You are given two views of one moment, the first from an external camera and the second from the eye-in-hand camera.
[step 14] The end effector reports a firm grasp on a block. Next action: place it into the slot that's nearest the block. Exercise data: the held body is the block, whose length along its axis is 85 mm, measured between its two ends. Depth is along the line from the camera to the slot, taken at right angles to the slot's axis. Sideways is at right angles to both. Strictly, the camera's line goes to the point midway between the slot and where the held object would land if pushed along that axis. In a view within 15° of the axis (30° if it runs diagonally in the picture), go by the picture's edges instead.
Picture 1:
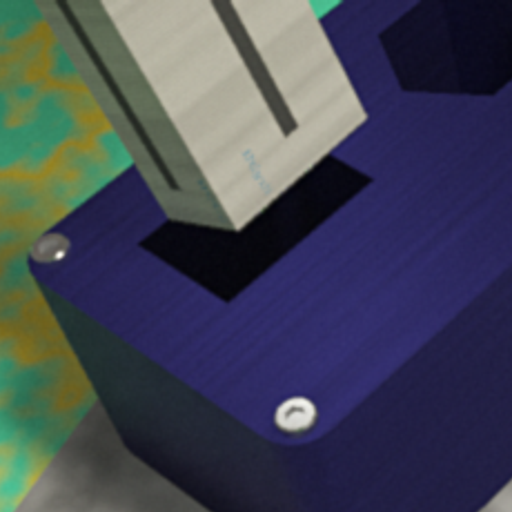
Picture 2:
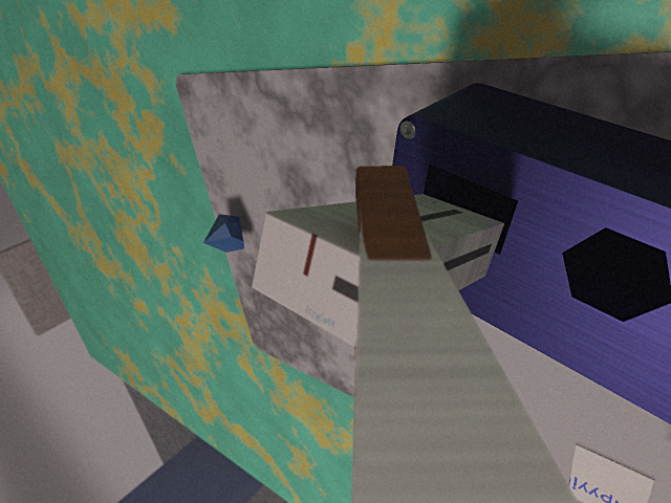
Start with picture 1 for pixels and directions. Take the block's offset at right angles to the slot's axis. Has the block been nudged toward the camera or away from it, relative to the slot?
Toward it
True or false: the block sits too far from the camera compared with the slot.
False
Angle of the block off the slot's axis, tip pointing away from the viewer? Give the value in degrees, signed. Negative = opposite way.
-18.6
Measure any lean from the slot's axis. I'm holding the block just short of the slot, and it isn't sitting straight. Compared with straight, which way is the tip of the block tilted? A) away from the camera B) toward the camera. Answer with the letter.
B
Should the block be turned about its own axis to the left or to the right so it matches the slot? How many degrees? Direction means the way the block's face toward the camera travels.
4.0 degrees left
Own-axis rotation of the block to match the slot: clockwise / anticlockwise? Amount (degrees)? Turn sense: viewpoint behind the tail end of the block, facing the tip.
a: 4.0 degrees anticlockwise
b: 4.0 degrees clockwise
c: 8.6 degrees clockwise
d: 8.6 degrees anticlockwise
b
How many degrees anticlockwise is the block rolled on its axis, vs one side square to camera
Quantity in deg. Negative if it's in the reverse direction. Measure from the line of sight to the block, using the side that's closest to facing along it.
28.6
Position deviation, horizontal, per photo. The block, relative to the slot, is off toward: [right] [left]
Right
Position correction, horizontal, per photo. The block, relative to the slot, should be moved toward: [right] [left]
Left
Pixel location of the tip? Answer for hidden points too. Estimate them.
(268, 169)
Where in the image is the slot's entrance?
(256, 211)
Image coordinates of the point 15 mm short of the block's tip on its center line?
(225, 92)
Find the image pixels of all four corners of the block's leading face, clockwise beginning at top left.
(170, 219), (296, 112), (367, 119), (238, 231)
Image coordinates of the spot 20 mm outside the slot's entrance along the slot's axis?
(225, 125)
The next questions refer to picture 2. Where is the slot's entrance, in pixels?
(464, 209)
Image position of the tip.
(453, 233)
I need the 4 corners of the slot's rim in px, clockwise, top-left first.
(428, 164), (518, 200), (500, 255), (418, 216)
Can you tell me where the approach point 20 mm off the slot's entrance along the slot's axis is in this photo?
(436, 231)
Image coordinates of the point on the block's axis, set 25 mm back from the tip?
(423, 242)
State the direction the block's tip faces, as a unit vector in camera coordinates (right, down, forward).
[0.58, -0.14, 0.80]
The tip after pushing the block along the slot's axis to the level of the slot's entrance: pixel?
(467, 221)
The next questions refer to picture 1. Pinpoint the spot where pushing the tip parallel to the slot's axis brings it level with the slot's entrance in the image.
(284, 213)
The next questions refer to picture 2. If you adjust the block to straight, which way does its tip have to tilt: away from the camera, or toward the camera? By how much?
Toward the camera, 18.7 degrees
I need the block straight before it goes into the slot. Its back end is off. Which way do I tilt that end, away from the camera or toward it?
Away from the camera.
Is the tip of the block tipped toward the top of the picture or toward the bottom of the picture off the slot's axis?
Down
